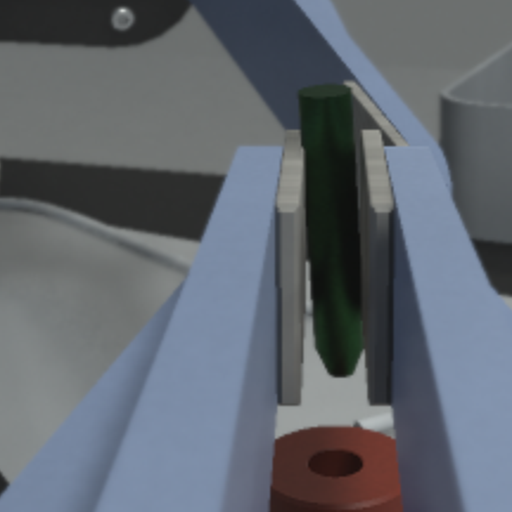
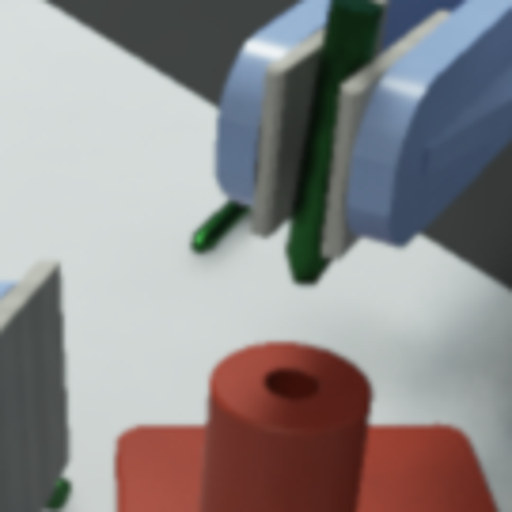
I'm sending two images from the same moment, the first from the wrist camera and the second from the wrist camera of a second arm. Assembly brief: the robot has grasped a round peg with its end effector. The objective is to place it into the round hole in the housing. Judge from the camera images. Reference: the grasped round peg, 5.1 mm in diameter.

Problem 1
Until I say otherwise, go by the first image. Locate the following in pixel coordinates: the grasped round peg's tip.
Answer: [341, 371]
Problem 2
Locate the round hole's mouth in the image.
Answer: [335, 462]
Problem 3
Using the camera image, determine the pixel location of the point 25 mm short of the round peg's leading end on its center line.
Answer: [327, 132]
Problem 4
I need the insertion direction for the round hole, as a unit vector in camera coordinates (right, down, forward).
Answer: [0.00, 0.97, 0.23]
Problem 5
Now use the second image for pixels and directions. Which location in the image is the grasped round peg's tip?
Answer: [304, 280]
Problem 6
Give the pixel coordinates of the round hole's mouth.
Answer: [291, 383]
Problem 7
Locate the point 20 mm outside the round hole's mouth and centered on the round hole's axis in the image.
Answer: [311, 209]
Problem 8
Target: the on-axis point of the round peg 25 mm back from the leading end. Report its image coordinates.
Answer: [349, 44]
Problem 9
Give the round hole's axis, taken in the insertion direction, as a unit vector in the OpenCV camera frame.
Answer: [-0.11, 0.87, 0.48]
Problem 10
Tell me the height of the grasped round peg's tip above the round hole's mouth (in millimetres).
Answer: 11.1 mm
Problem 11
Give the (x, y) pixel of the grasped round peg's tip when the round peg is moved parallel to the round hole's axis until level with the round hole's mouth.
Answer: [294, 373]
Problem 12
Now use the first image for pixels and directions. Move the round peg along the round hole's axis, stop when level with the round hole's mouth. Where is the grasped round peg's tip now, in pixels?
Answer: [341, 471]
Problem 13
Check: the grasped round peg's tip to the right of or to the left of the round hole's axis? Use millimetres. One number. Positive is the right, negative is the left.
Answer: 0.6
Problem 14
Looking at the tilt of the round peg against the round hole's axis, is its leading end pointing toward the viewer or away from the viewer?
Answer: away
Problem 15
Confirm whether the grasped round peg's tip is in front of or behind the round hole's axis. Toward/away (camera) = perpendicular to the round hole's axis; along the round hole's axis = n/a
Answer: in front
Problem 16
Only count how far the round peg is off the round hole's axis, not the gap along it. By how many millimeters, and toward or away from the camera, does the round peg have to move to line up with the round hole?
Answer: 1.8 mm away from the camera.
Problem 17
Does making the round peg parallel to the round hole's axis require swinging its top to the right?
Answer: yes
